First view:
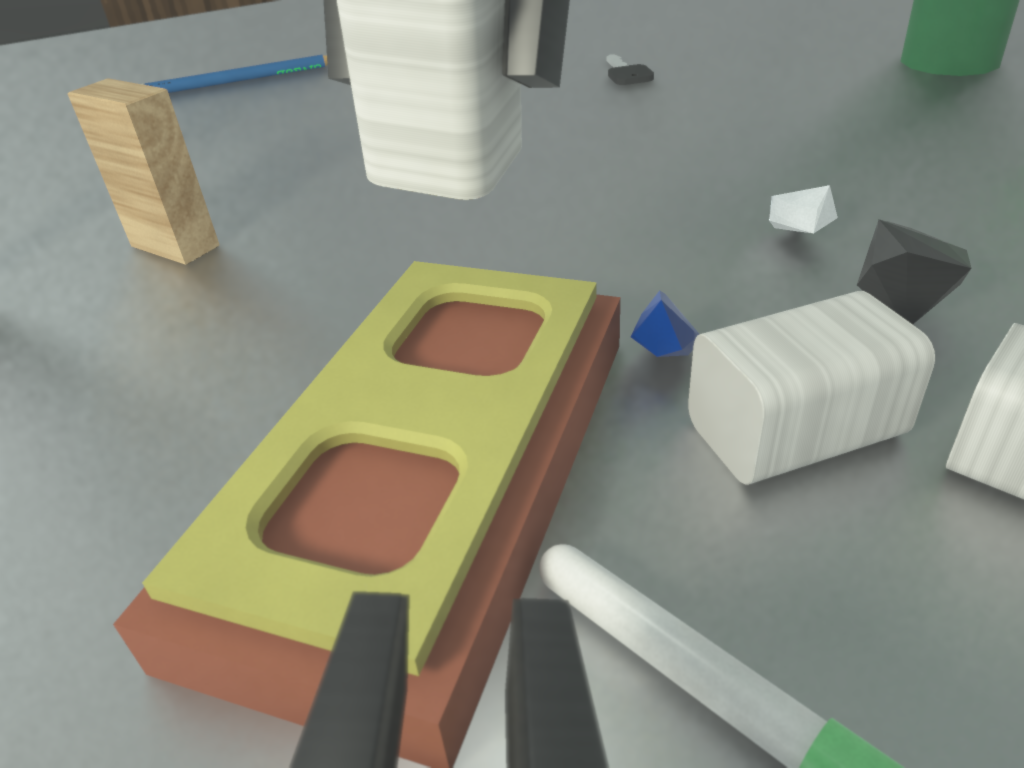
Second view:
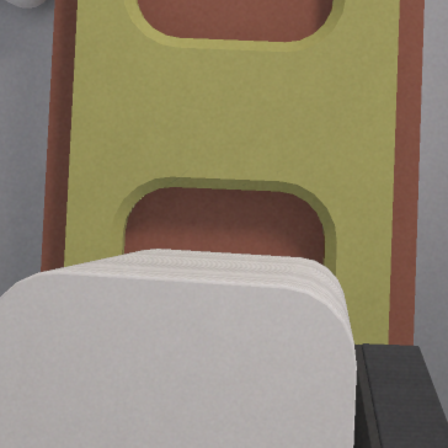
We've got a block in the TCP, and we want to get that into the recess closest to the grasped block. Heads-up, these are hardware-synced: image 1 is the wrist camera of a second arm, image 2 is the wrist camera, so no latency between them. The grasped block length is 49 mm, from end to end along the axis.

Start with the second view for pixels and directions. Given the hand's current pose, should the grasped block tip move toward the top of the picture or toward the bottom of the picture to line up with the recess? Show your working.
Leading end at (221, 374), recess at (221, 293)
Gap along the axis ≈ 47.1 mm
Pushed straight in, it lands at (231, 308)
Its miss has a component of 15.0 px toward the bottom of the picture
Scale that way ≈ 5.52 px/mm
Offset = 15.0 / 5.52 = 2.7 mm
Answer: Up

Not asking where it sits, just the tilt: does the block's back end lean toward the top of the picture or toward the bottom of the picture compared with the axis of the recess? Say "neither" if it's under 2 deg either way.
Up

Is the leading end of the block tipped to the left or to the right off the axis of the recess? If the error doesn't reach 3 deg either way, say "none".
Right

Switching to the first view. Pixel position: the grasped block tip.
(446, 160)

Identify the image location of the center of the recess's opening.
(469, 325)

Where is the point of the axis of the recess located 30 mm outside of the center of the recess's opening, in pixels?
(457, 228)

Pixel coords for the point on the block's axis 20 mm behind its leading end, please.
(438, 80)

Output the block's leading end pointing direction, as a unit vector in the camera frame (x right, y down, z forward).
[0.02, 0.71, 0.70]

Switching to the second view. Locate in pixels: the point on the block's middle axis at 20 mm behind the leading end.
(202, 405)

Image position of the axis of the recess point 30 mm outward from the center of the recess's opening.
(214, 327)

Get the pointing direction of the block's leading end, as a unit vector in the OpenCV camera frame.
[0.08, 0.14, 0.99]

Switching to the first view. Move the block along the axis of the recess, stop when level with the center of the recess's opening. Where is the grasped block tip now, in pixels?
(466, 319)

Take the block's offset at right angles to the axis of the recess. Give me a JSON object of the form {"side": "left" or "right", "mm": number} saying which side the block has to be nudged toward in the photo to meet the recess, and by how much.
{"side": "right", "mm": 0.6}

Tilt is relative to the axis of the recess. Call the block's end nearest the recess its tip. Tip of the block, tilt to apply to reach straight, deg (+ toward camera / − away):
6°
